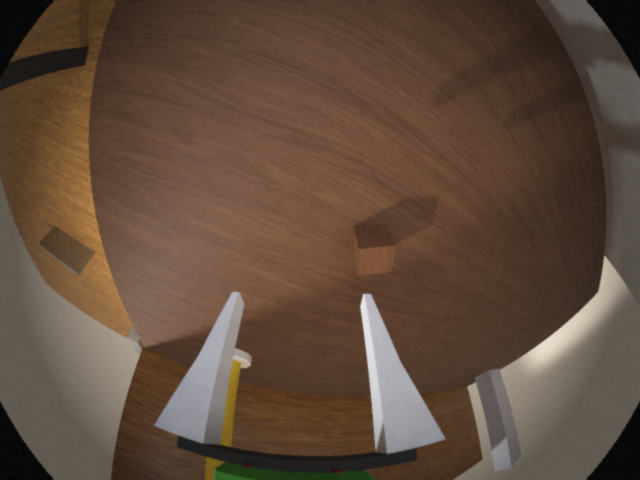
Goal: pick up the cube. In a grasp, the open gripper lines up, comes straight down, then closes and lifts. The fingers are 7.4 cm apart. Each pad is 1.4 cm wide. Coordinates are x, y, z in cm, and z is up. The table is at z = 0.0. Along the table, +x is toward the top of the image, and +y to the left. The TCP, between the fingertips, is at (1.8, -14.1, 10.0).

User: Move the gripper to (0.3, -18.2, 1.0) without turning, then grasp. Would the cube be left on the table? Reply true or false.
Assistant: true
